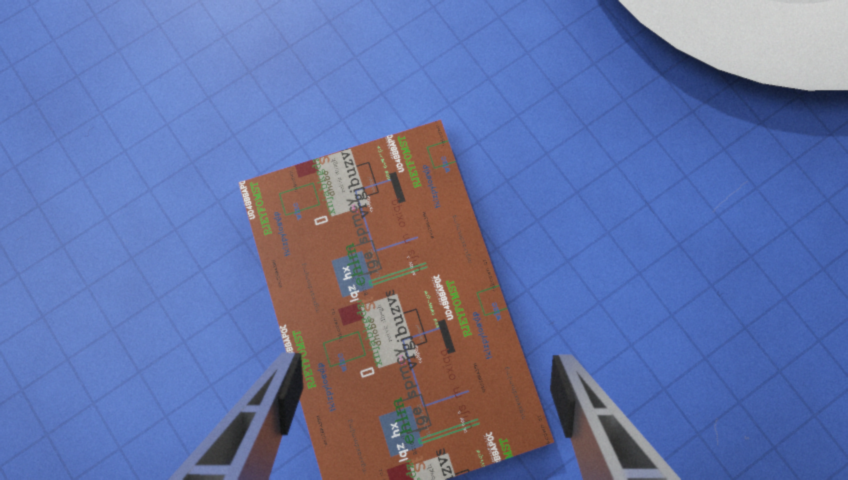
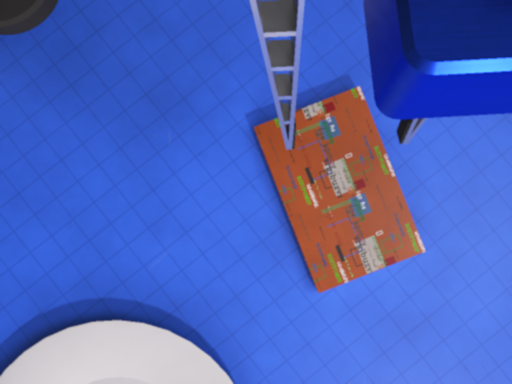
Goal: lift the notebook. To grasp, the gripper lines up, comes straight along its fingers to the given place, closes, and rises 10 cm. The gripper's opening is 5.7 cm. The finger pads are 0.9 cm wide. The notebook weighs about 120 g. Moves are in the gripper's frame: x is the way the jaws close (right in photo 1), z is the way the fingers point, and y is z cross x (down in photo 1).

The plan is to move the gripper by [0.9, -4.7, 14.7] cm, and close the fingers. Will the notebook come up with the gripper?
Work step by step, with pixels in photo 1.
Open fingertips: [382, 92] and [518, 93]
Their height above the table: 1.8 cm
Way in: clear.
Between the pads: nothing. They close 0.8 cm to the side of it.
Answer: No

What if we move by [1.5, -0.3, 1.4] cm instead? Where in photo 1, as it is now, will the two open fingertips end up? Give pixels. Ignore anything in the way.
[374, 331] and [603, 333]

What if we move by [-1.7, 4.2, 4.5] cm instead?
[282, 413] and [461, 415]

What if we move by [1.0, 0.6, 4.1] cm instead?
[364, 317] and [559, 319]
